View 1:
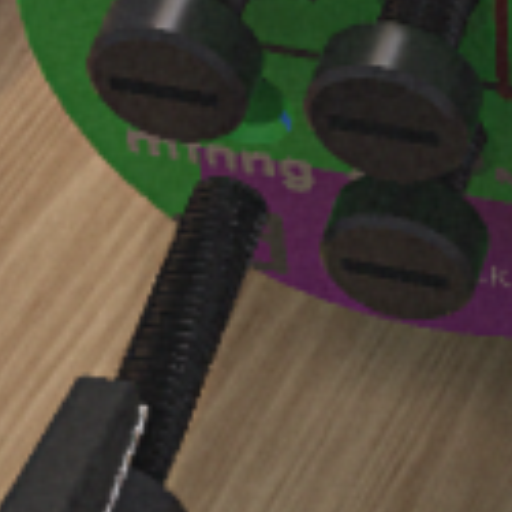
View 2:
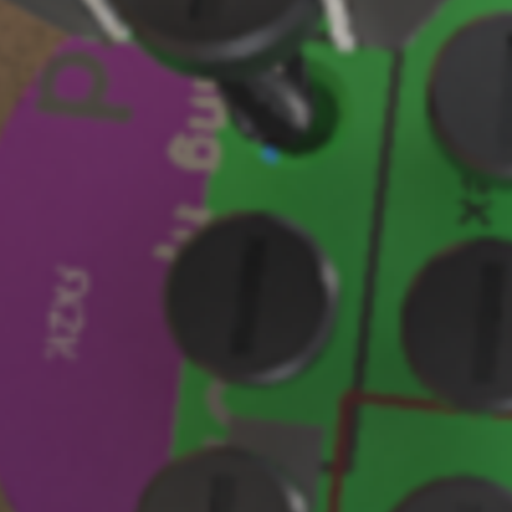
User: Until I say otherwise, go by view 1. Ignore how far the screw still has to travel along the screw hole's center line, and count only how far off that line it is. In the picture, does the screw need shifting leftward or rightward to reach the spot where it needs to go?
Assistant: It needs shifting leftward.
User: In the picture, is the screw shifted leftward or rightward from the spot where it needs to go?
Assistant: It's shifted rightward.
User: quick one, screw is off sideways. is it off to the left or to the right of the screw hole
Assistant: to the right
